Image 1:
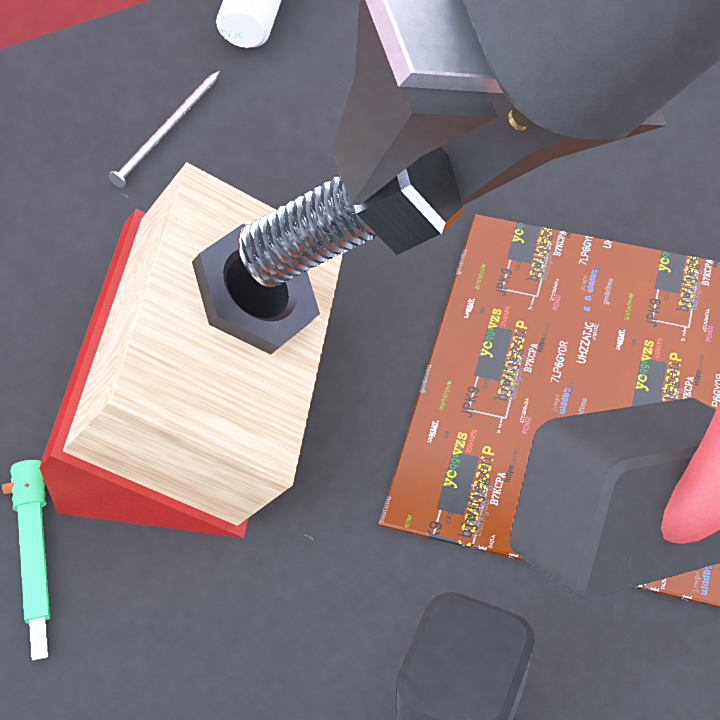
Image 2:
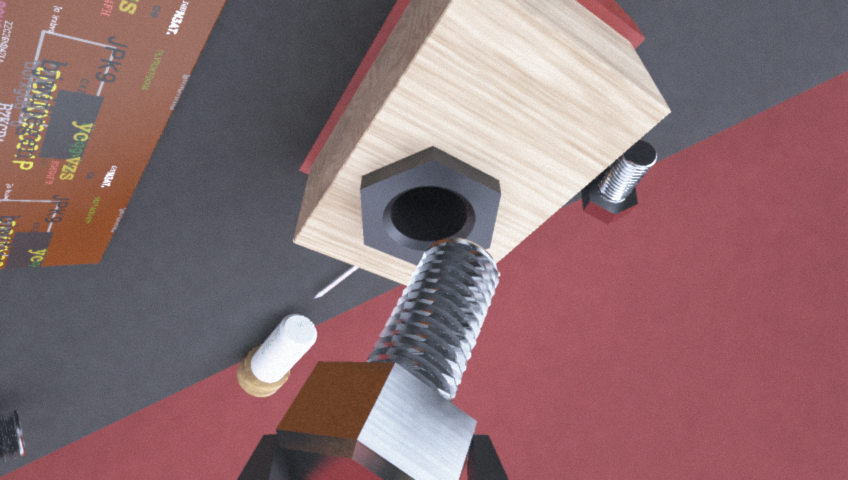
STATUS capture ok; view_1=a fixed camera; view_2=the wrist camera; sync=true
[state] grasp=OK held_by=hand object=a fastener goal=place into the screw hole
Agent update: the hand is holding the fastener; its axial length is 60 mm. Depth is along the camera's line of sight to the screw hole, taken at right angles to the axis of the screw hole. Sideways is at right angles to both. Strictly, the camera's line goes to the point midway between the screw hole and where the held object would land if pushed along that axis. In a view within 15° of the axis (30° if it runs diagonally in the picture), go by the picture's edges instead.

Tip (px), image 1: (259, 256)
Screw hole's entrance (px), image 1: (261, 283)
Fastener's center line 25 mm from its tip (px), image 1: (327, 221)
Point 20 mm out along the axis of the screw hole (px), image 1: (293, 251)
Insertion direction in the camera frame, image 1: [-0.52, 0.43, 0.74]
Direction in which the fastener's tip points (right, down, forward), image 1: [-0.80, 0.35, 0.49]
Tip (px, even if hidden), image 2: (462, 265)
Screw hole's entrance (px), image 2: (429, 220)
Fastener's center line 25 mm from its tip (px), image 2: (427, 341)
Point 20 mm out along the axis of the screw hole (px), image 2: (429, 279)
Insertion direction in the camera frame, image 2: [0.00, -0.74, 0.68]
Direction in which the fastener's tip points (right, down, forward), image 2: [0.36, -0.63, 0.69]
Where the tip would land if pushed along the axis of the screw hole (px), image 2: (459, 224)
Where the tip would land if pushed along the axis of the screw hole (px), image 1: (236, 280)
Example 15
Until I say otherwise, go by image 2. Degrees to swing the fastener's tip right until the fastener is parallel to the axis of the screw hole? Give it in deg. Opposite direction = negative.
-21
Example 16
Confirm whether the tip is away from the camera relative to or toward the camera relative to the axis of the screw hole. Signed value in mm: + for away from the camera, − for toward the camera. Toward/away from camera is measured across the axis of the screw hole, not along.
2
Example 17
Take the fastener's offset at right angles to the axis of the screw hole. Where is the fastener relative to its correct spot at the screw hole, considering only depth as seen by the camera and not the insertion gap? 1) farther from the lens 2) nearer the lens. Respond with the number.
1
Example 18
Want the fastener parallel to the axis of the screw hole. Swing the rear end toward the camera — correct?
No
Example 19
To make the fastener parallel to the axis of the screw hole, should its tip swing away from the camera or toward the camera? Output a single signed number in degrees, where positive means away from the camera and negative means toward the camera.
-6
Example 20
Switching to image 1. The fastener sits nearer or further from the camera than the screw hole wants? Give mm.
Nearer, 6 mm.
